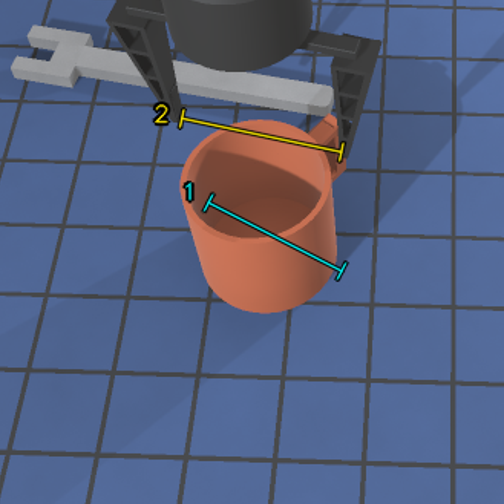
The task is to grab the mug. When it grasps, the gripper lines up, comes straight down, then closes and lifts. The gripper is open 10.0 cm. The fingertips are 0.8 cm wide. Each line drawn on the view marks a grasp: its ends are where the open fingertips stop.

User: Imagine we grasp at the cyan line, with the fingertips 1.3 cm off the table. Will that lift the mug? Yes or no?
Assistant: Yes
